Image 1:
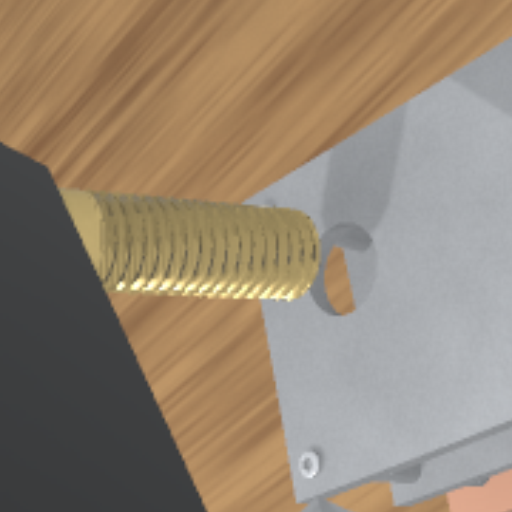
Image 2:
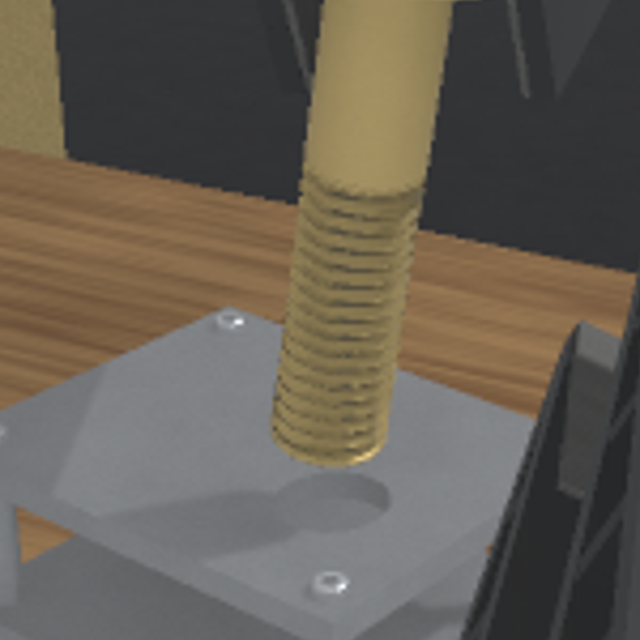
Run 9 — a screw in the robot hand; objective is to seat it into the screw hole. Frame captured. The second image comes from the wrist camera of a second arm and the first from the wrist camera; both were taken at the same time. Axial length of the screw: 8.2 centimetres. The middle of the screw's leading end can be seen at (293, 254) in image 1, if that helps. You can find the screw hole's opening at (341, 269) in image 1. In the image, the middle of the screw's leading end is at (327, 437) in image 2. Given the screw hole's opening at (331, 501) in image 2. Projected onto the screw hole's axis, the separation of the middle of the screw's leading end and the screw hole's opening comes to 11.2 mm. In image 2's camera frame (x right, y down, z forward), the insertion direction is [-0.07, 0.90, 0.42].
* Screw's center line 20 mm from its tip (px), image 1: (197, 248)
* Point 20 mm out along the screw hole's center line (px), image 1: (261, 252)
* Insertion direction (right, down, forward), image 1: [0.82, 0.16, 0.55]
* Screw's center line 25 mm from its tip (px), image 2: (349, 280)
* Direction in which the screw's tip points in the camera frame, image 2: [-0.22, 0.86, 0.46]
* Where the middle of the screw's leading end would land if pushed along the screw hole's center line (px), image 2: (329, 506)
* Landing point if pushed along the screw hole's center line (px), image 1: (337, 263)
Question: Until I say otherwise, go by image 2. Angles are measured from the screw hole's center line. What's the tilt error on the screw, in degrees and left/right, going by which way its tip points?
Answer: 8.0° left
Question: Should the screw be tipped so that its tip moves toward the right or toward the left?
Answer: Its tip should move toward the right.
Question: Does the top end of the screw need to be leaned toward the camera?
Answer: No
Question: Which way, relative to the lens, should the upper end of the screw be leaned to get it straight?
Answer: Away from the lens
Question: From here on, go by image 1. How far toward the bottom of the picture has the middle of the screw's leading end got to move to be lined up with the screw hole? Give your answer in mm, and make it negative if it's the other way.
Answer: 0.7
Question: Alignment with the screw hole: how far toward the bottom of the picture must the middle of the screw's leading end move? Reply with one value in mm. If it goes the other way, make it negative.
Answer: 0.7
